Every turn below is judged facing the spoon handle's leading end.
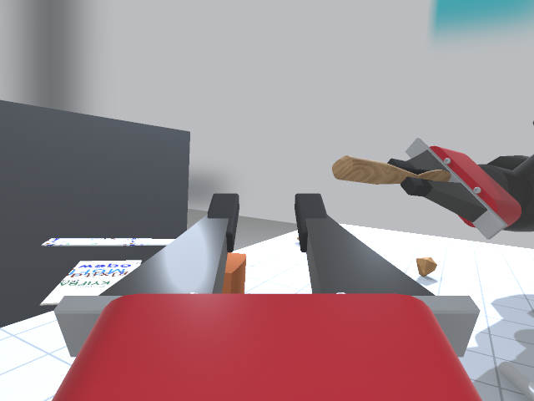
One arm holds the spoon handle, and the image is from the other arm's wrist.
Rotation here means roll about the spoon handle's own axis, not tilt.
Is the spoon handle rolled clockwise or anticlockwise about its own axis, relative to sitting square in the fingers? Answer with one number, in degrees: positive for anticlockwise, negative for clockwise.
-13

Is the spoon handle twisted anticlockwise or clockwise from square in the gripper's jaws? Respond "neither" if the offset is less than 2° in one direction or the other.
clockwise
